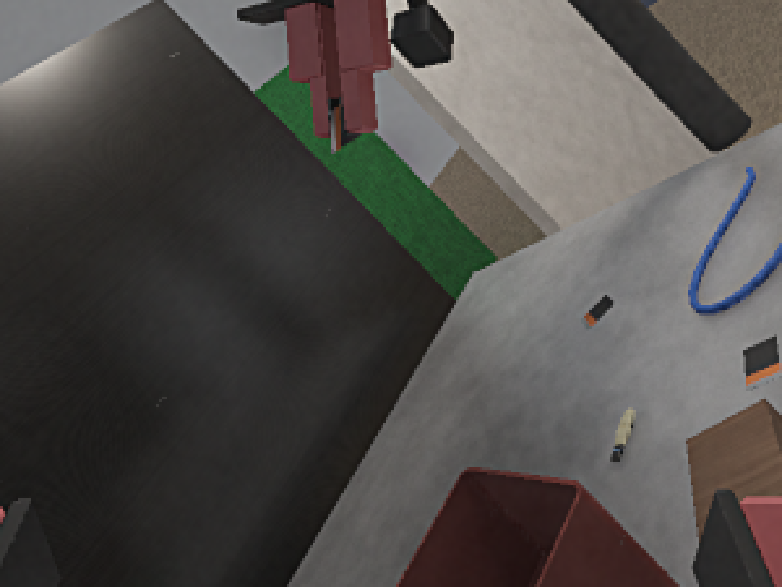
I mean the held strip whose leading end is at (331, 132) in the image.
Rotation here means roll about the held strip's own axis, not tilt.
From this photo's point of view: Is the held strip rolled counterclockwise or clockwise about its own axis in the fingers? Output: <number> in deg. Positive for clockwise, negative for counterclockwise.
16
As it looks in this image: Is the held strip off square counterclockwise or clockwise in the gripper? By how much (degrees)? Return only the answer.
Clockwise, 16°
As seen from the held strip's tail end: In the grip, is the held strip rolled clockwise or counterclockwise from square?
Counterclockwise
